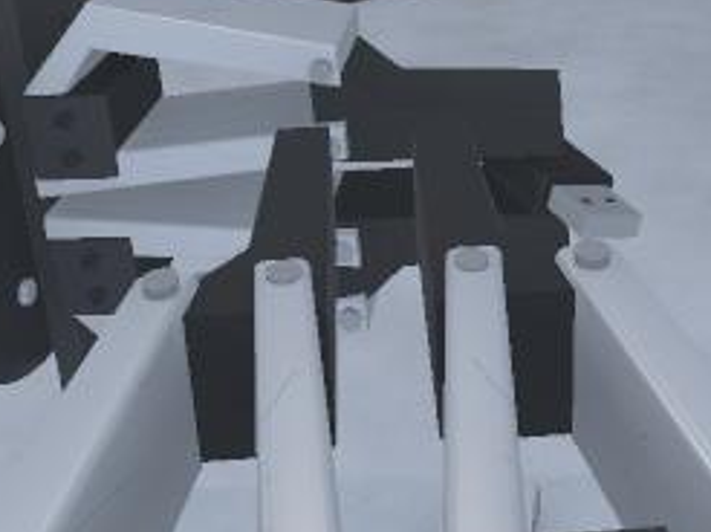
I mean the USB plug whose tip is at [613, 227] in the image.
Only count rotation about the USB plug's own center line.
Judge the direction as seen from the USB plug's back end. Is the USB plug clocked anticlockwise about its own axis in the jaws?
Yes
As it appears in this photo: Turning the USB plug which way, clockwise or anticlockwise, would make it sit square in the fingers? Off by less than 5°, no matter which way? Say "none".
Anticlockwise
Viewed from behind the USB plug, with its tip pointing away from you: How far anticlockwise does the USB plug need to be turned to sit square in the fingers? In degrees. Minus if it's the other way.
-17
